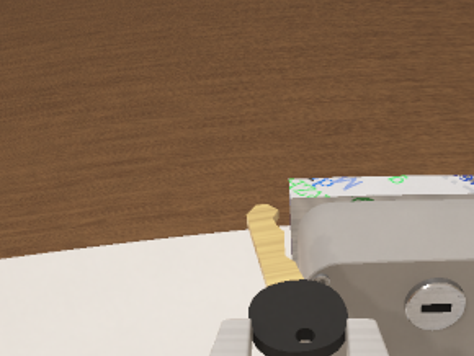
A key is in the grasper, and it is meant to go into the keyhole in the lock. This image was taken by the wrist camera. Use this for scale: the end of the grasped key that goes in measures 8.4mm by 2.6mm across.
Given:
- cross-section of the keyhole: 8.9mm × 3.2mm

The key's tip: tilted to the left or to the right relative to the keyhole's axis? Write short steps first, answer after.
Tip at (261, 208)
30 mm back along its center line: (289, 293)
If it were straight, that would be at (261, 285)
The difference has a component of 24.2 px to the right
At about 4.72 px/mm, that's 24.2 / 4.72 = 5.1 mm
Its tail end leans asin(5.1 / 30) = 10° that way, so its tip points to the left
=> left

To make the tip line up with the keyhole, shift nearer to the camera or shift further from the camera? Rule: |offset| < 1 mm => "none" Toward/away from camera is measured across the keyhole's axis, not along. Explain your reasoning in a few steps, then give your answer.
Tip at (261, 208), keyhole at (436, 308)
Gap along the axis ≈ 6.9 mm
Pushed straight in, it lands at (261, 194)
Its miss has a component of 142.2 px nearer to the camera
Scale that way ≈ 3.03 px/mm
Offset = 142.2 / 3.03 = 46.9 mm
=> further

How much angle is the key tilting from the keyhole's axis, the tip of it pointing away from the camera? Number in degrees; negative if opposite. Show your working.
Tip at (261, 208)
30 mm back along its center line: (289, 293)
If it were straight, that would be at (261, 285)
The difference has a component of 15.5 px further from the camera
At about 3.76 px/mm, that's 15.5 / 3.76 = 4.1 mm
Its tail end leans asin(4.1 / 30) = 8° that way, so its tip points nearer to the camera
=> -8
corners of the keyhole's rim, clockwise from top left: (421, 304), (452, 303), (450, 311), (420, 313)
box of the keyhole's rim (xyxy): [420, 303, 452, 313]
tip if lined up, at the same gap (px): (440, 324)
